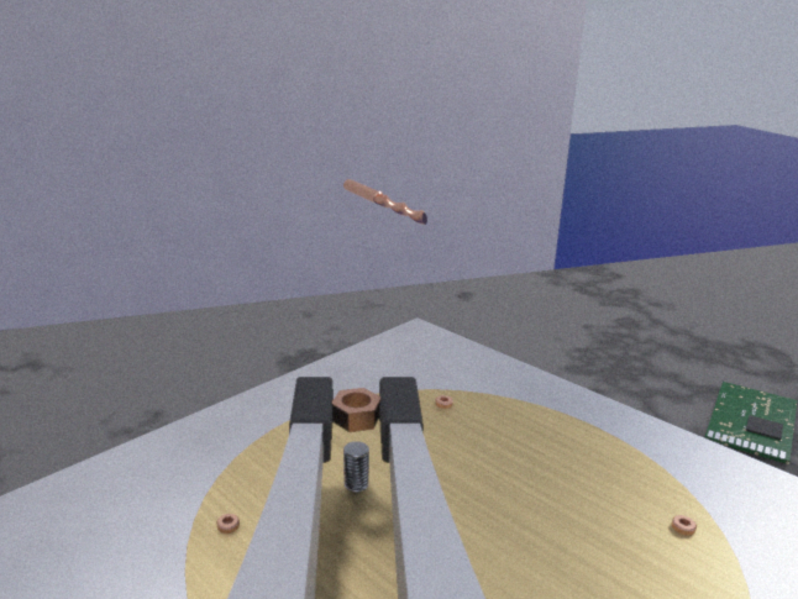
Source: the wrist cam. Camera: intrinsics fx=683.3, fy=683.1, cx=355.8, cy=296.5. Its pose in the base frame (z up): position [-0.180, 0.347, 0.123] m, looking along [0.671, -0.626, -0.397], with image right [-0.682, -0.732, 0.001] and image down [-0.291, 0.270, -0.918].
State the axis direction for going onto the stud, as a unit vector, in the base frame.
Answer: [0.00, 0.00, -1.00]

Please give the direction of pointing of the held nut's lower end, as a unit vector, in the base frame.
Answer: [-0.01, 0.01, -1.00]

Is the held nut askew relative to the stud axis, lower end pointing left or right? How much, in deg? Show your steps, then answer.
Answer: Lower end at (356, 419)
10 mm back along its center line: (356, 380)
If it were straight, that would be at (356, 380)
The difference has a component of 0.0 px left
At about 4.67 px/mm, that's 0.0 / 4.67 = 0.0 mm
Its tail end leans asin(0.0 / 10) = 0° that way
Answer: 0°

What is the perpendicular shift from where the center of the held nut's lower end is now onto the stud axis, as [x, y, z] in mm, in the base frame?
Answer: [0.1, -0.1, 0.0]

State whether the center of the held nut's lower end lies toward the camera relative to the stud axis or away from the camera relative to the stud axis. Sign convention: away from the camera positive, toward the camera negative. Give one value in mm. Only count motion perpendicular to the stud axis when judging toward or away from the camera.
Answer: -0.2
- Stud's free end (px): (356, 448)
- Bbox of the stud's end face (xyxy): [343, 440, 369, 456]
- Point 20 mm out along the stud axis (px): (356, 370)
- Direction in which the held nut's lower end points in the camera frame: [0.00, 0.92, 0.39]
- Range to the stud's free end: 15.7 cm
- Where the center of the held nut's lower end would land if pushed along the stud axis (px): (356, 448)
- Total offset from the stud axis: 0.2 mm
